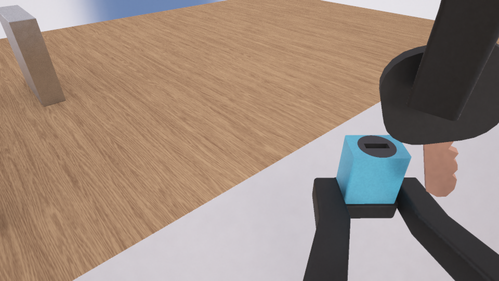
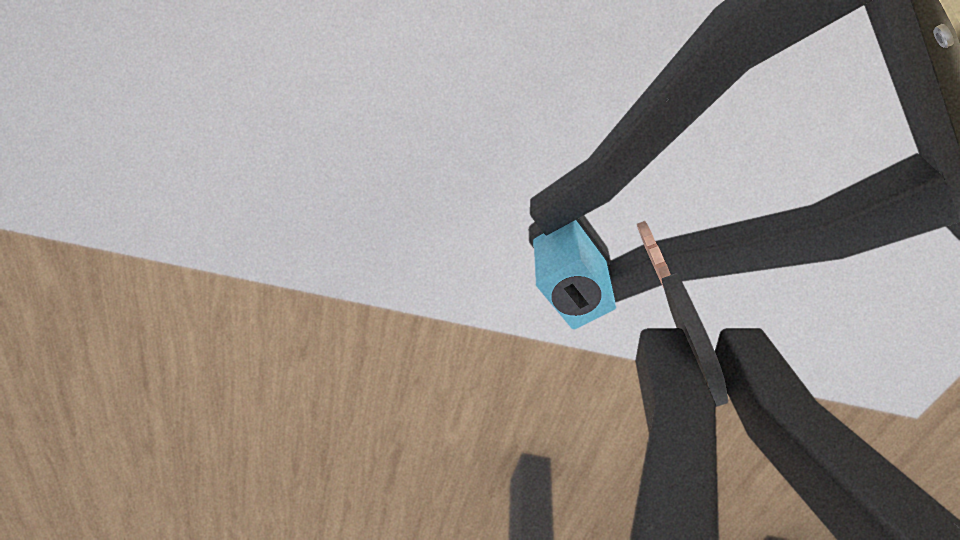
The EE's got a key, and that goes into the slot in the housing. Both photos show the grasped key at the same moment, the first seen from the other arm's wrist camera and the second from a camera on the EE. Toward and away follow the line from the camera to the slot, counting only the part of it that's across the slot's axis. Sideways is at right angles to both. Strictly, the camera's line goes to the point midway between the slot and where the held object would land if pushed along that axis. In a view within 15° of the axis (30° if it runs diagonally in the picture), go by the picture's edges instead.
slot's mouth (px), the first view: (376, 146)
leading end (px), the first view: (440, 193)
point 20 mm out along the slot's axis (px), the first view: (390, 99)
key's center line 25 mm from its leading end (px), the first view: (440, 131)
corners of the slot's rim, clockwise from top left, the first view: (363, 143), (387, 143), (390, 148), (366, 148)
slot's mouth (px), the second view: (576, 296)
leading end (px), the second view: (641, 225)
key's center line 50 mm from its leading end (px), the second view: (718, 393)
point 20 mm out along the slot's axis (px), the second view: (582, 342)
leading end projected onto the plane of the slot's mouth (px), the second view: (640, 223)
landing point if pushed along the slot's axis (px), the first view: (439, 195)

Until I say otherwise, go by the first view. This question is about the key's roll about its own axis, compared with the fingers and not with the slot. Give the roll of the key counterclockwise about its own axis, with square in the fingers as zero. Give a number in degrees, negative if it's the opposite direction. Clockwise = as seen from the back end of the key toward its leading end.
22

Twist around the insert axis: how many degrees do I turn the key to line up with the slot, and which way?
13°, counterclockwise

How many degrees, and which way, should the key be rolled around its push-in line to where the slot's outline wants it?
13° counterclockwise.

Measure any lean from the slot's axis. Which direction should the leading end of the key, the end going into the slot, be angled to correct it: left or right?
left

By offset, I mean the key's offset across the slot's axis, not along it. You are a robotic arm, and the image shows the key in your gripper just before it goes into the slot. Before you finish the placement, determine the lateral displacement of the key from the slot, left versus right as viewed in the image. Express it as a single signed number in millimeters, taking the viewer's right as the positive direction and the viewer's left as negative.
+23.7 mm

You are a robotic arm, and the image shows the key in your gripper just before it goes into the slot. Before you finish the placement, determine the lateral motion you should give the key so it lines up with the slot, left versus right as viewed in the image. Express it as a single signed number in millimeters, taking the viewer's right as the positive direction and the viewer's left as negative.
-23.7 mm

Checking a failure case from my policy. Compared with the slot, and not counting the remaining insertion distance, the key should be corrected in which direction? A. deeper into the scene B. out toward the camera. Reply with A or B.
A

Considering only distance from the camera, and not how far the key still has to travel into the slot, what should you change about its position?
Move it farther from the camera

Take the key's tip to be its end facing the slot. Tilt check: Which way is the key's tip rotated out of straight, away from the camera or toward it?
The tip is rotated 11° away from the camera.

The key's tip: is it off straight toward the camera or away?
Away, by 11°.
